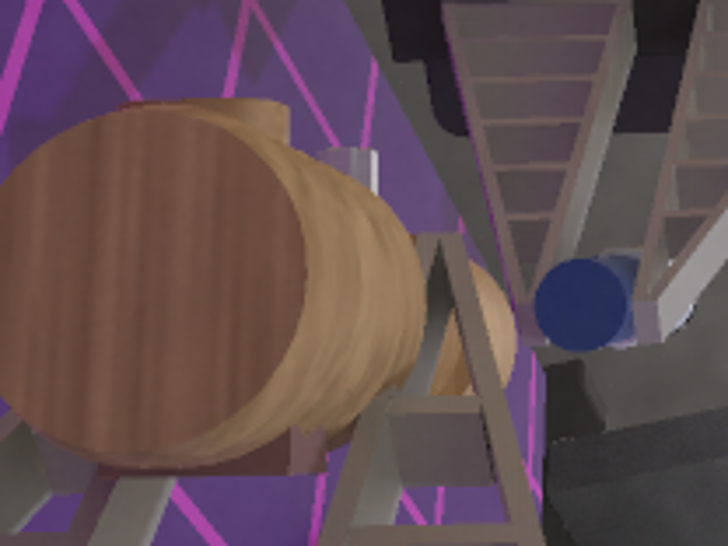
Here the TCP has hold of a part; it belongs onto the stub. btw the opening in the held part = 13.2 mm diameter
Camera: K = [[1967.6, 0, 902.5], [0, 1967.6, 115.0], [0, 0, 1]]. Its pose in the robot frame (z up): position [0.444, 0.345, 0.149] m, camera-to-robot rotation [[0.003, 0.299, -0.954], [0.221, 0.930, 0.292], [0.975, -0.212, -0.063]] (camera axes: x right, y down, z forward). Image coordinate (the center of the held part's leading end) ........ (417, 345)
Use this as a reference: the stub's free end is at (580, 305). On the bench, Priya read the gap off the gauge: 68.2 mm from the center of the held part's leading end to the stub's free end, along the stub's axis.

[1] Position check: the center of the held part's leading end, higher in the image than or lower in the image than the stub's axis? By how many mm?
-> 1.4 mm lower
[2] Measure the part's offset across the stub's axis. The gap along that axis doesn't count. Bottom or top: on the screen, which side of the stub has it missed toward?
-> bottom
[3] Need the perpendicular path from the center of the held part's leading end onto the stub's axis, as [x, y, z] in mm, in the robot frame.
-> [-0.4, -0.7, 3.1]
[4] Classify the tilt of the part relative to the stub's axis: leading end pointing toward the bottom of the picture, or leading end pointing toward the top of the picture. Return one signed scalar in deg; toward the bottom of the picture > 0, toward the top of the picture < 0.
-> 7
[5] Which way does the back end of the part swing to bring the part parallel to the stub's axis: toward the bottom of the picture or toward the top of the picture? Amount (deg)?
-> 7° down
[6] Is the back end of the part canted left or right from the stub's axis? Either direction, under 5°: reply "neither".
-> neither
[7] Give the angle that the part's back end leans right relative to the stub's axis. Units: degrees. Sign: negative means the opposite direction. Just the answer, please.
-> 2
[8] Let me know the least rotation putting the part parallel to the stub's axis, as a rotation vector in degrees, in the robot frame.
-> [1, 3, 6]
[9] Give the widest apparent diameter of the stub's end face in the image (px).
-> 94
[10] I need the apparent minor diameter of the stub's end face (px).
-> 92
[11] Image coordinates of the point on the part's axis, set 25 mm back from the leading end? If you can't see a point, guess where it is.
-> (348, 329)
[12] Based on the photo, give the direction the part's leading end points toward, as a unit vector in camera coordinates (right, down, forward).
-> [0.00, 0.17, 0.98]
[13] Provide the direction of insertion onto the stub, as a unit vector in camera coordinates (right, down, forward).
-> [0.04, 0.06, 1.00]
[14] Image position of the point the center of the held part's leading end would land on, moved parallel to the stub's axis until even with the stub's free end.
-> (559, 315)
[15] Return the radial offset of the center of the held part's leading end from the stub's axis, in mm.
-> 3.2
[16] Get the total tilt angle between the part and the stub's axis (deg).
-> 7
